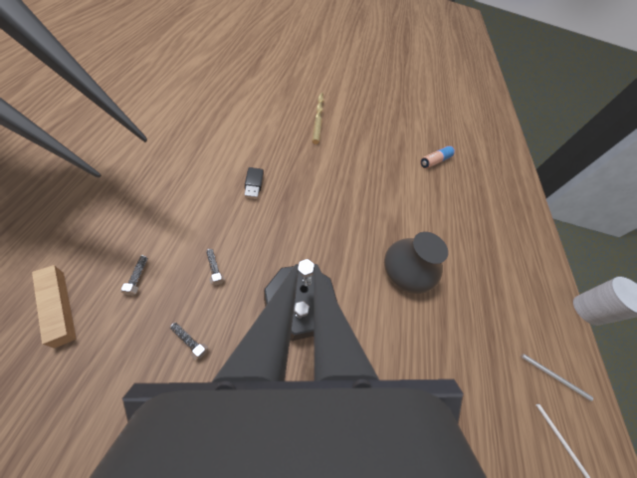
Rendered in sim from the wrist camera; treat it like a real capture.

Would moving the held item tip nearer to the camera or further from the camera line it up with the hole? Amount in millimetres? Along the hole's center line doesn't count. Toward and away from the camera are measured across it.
2.4 mm further
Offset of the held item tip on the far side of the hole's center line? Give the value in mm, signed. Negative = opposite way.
-2.4
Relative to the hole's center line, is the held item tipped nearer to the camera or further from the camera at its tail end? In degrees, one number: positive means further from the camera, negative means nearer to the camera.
-9
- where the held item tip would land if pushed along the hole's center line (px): (303, 291)
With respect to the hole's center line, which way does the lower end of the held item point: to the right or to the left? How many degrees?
7° right
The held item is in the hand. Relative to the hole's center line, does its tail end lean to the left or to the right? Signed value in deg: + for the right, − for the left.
-7
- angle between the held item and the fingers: 42°
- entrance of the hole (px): (304, 288)
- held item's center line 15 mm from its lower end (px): (306, 274)
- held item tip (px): (307, 282)
